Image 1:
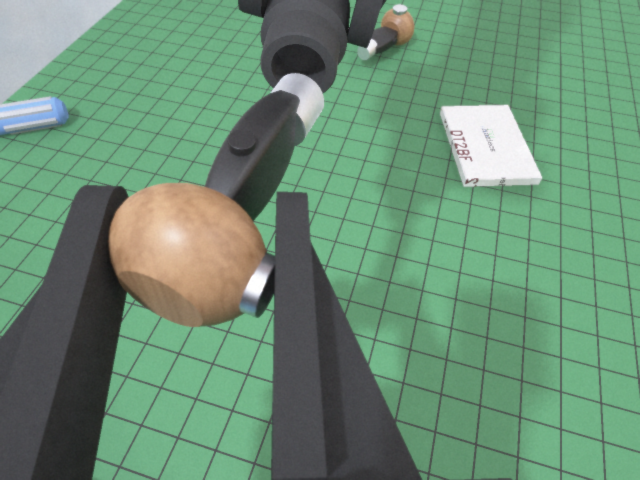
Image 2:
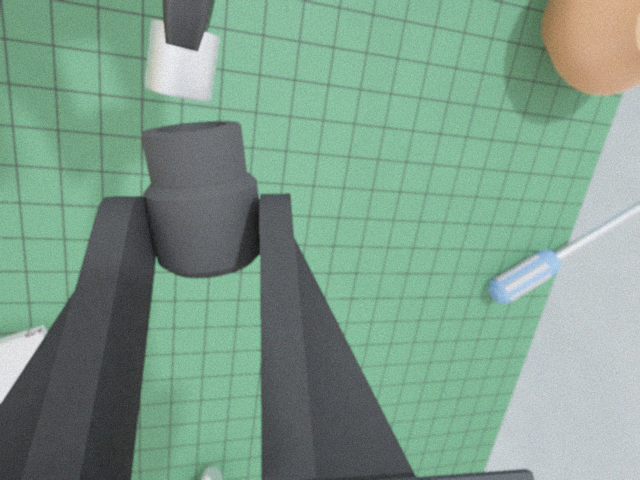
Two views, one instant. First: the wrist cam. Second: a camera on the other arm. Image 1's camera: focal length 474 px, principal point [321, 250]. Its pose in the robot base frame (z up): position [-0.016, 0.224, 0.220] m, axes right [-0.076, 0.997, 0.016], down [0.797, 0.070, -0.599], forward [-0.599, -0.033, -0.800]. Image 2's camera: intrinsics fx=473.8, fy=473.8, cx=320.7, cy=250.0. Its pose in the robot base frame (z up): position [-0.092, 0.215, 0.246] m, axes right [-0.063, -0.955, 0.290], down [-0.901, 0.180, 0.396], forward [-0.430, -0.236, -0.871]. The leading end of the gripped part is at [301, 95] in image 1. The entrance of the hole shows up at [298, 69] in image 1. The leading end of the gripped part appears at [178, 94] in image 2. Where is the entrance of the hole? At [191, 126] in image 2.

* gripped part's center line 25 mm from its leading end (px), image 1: [246, 175]
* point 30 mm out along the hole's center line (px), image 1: [278, 176]
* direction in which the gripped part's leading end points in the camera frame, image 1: [0.38, -0.75, 0.54]
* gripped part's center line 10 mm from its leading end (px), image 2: [186, 29]
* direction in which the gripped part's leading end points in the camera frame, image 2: [-0.22, 0.92, 0.31]
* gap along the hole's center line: 5.1 mm
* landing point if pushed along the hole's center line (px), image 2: [183, 126]
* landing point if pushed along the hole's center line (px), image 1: [304, 79]
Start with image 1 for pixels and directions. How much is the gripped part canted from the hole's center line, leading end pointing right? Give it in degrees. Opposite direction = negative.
17
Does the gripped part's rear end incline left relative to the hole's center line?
yes
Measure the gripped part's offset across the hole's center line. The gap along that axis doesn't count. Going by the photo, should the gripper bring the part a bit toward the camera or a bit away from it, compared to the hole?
A bit toward the camera, 2.3 mm.
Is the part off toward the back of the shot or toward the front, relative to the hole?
Toward the back
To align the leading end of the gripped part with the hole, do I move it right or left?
left
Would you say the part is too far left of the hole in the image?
No
